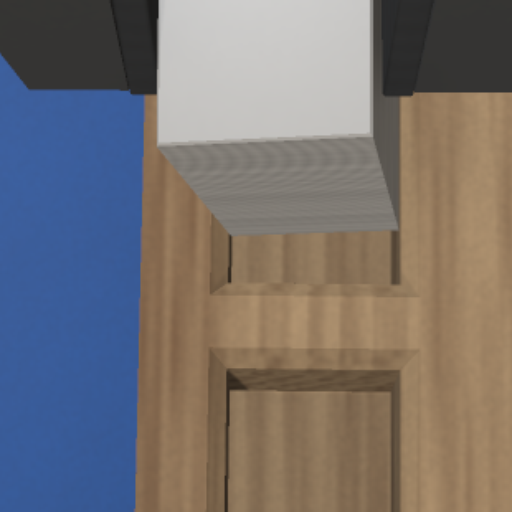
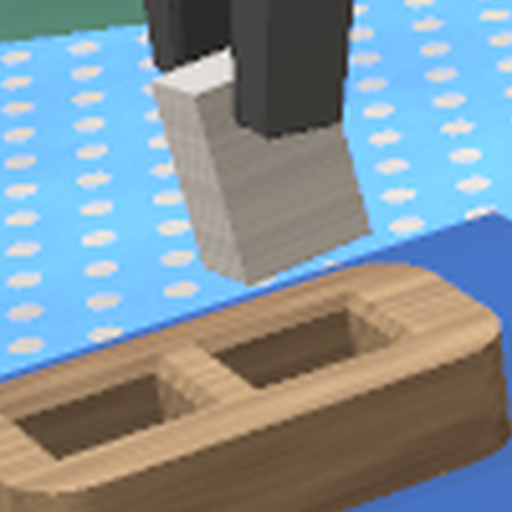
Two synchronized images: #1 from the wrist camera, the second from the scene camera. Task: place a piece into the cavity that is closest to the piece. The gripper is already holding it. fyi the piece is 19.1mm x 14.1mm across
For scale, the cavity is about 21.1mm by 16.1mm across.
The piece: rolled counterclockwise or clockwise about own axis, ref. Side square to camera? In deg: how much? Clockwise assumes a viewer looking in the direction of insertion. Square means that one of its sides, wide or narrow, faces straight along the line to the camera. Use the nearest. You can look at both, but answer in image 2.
counterclockwise, 22°

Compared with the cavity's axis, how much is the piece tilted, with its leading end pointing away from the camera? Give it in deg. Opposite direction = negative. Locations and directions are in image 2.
-6

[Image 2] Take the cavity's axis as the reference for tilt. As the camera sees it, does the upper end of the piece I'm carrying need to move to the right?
Yes

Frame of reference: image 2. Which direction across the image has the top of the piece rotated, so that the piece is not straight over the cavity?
Left

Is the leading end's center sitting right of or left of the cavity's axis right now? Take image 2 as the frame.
left

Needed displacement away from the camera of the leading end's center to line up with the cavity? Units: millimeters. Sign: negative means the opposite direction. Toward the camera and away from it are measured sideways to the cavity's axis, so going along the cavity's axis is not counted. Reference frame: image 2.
-0.3

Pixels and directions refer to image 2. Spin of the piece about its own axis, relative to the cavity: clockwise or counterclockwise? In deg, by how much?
0°

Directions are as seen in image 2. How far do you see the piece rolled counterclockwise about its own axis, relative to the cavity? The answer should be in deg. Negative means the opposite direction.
0
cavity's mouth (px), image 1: (315, 168)
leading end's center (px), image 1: (314, 120)
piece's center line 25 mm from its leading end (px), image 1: (268, 6)
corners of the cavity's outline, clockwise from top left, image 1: (231, 59), (402, 61), (402, 279), (227, 278)
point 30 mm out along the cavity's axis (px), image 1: (330, 20)
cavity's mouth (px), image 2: (304, 339)
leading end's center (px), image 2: (288, 251)
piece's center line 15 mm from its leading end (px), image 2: (258, 147)
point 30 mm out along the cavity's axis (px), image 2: (277, 132)
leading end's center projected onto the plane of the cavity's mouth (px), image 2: (299, 338)
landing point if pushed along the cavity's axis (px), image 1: (309, 173)
